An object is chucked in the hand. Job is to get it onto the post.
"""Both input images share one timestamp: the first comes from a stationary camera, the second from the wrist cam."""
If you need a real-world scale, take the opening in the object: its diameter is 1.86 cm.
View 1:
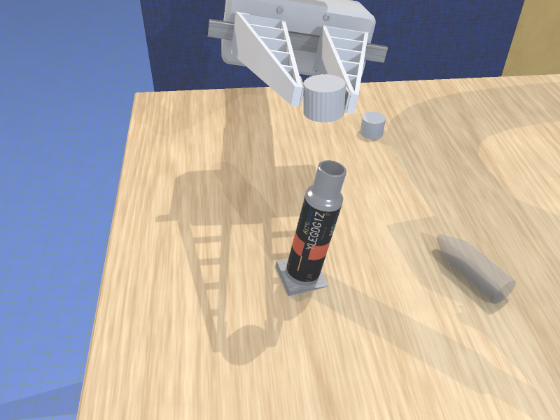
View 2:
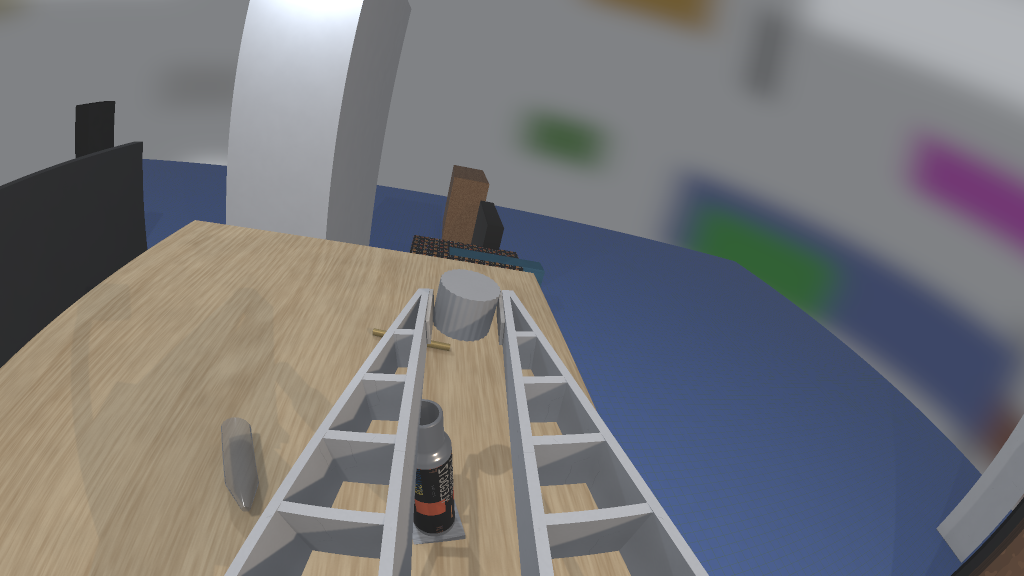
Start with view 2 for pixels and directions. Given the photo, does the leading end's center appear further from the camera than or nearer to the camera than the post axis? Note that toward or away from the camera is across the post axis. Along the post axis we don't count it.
further
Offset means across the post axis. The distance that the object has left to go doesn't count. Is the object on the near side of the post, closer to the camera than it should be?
No
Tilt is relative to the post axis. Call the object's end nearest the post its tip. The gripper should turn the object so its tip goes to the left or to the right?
So the tip goes to the right.
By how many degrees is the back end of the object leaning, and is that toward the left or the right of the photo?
12°, toward the right.
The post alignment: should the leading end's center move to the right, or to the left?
left
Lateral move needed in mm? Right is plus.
-17 mm
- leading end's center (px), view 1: (323, 112)
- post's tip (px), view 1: (332, 168)
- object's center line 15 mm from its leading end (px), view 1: (324, 87)
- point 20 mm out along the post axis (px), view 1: (340, 140)
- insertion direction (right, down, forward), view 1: [-0.18, 0.77, 0.61]
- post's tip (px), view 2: (422, 412)
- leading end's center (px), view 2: (460, 323)
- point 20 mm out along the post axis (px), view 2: (419, 378)
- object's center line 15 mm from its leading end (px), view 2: (469, 290)
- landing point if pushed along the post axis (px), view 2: (460, 400)
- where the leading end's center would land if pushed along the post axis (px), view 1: (308, 172)
